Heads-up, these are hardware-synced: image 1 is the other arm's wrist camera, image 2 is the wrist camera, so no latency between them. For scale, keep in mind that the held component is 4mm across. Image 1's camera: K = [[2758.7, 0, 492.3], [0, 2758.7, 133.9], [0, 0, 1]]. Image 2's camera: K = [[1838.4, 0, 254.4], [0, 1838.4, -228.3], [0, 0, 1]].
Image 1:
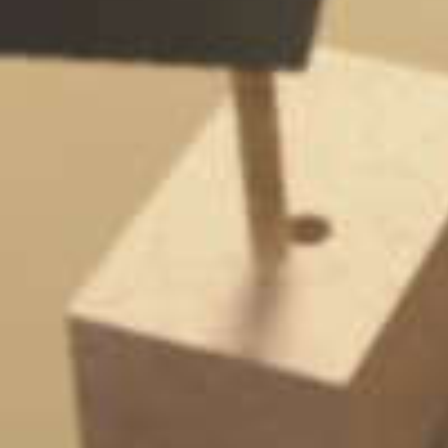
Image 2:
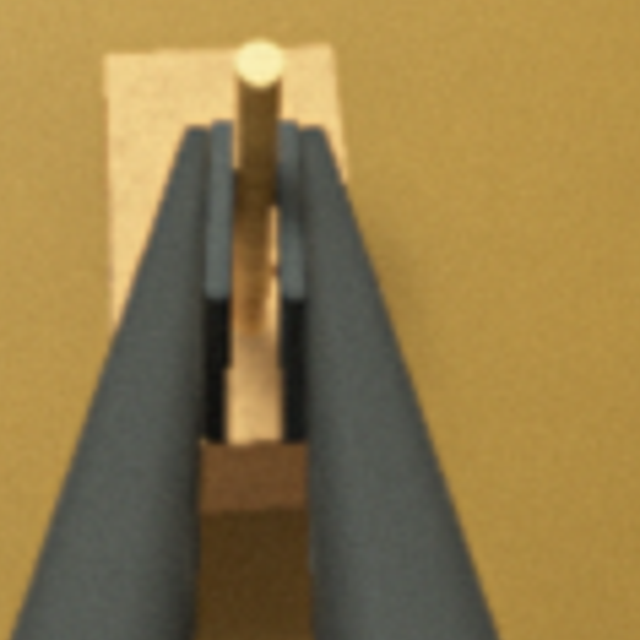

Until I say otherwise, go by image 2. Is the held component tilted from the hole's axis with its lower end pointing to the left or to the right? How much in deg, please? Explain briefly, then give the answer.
Lower end at (250, 318)
50 mm back along its center line: (258, 104)
If it were straight, that would be at (286, 105)
The difference has a component of 27.4 px to the left
At about 11.34 px/mm, that's 27.4 / 11.34 = 2.4 mm
Its top leans asin(2.4 / 50) = 3° that way, so its lower end points to the right
Final answer: 3 degrees right
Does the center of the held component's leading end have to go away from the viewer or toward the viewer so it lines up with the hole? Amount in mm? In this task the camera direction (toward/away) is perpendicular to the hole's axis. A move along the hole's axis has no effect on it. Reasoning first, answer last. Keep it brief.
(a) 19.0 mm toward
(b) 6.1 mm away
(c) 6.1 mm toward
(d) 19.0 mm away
Image 2: lower end at (250, 318), hole at (253, 271)
Image 1: lower end at (270, 251), hole at (305, 230)
Let g be the gap along the axis, d the offset away from image 2's camera, and s the offset to the right in image 2
s ≈ 0.5 mm
In image 2 it looks -5.0 mm out along the axis: 0.39 g + 0.92 d = -5.0
In image 1 it looks -1.9 mm out along the axis: 0.78 g + 0.49 d - 0.39 s = -1.9
Solving: g = 1.7 mm, d = -6.1 mm
Final answer: b
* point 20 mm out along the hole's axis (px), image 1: (299, 57)
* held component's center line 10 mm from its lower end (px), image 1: (261, 165)
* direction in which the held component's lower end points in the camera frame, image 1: [0.03, 0.81, 0.58]
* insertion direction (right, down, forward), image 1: [-0.01, 0.80, 0.60]
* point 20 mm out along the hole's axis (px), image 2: (265, 195)
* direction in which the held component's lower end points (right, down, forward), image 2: [-0.02, 0.61, 0.79]
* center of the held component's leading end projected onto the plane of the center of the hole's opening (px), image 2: (249, 323)
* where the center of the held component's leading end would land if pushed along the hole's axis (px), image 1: (271, 265)
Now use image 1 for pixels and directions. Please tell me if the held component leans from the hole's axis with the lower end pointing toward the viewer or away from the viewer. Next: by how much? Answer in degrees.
1 degree toward
